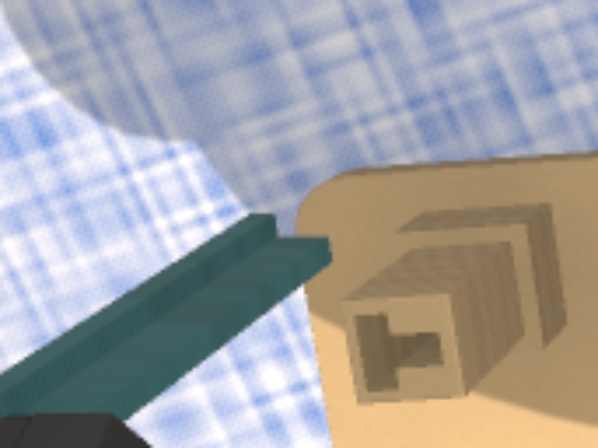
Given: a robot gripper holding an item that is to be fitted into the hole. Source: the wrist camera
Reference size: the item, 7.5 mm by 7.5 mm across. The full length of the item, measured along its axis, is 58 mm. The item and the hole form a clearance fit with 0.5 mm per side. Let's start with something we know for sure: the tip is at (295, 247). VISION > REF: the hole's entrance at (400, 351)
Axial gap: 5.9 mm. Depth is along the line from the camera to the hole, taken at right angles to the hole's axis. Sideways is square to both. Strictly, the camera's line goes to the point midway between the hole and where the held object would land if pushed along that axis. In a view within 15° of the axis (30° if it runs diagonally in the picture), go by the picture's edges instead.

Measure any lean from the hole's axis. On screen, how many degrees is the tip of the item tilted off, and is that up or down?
2°, up
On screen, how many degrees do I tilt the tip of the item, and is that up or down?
2°, down
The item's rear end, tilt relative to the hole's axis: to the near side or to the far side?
far side
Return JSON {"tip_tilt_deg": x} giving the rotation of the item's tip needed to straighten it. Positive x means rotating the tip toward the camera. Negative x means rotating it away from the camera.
{"tip_tilt_deg": -5}
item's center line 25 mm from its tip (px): (101, 386)
